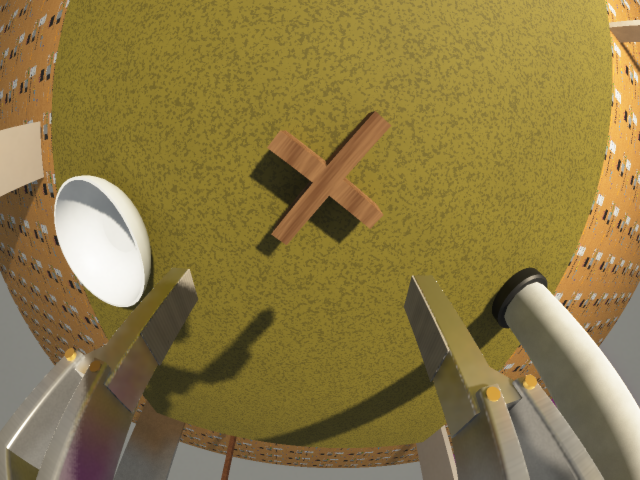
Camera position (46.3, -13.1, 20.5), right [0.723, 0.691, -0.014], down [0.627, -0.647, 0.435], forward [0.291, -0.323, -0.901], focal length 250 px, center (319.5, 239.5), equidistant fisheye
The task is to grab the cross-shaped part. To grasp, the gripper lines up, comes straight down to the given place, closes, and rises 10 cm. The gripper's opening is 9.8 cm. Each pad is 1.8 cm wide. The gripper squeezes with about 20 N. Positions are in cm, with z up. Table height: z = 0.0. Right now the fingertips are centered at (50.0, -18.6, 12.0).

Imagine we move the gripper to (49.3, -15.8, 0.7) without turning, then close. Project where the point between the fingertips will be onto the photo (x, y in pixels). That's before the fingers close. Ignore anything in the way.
(326, 178)

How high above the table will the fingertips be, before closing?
0.7 cm

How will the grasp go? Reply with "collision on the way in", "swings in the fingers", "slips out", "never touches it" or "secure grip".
secure grip
